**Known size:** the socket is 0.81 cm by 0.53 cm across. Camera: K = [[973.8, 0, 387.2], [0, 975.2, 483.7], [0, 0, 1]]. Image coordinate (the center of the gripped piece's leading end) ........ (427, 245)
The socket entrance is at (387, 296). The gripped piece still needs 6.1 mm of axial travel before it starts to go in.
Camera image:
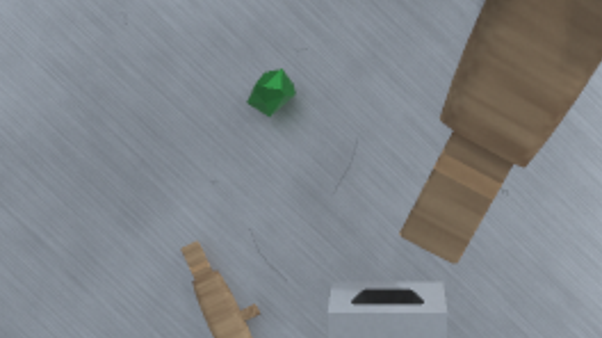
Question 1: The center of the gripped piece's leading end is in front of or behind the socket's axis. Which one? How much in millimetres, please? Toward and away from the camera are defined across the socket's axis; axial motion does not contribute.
In front, 0.6 mm

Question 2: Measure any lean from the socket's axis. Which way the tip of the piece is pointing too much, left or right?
It points too much to the left.

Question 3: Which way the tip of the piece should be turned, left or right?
It should be turned to the right.

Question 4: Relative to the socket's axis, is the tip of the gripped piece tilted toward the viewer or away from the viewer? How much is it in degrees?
Away, 0.1 degrees
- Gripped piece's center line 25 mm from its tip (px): (548, 21)
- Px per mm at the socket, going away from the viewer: 3.0
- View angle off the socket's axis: 70.3 degrees
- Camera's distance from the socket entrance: 11.3 cm
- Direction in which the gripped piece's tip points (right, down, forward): [-0.46, 0.76, 0.46]
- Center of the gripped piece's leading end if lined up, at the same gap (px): (387, 243)
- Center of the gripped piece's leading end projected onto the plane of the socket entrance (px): (426, 298)
